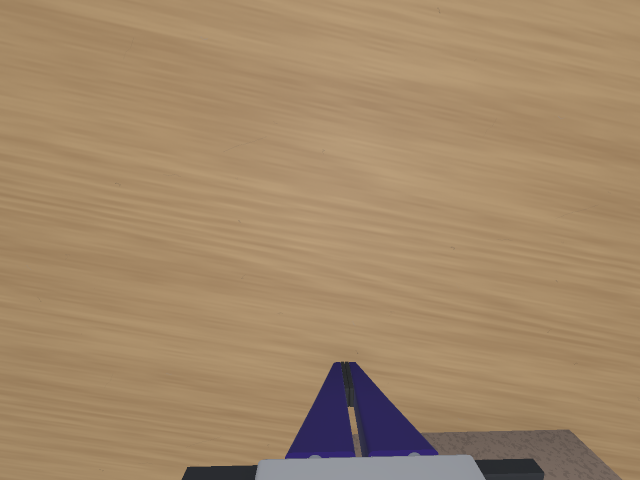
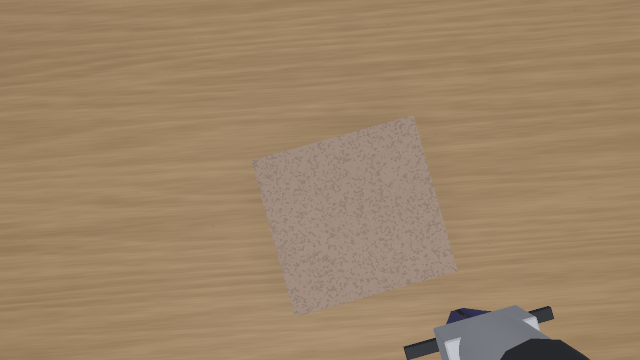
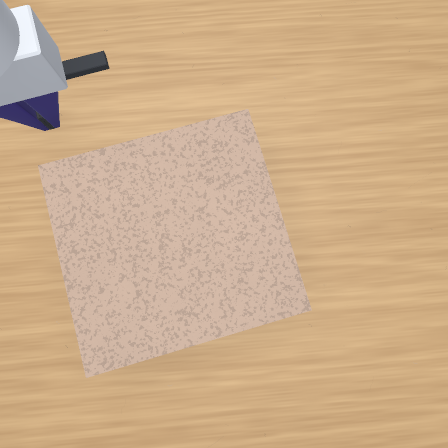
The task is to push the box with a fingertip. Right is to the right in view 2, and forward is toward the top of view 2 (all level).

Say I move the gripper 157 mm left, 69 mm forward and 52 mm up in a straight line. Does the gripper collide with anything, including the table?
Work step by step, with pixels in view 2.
Path of the gripper's tip: (458, 314) to (289, 247)
Height above the table: 5 mm to 56 mm
After 70 mm, a finger hits the box at (402, 286).
Answer: Yes.
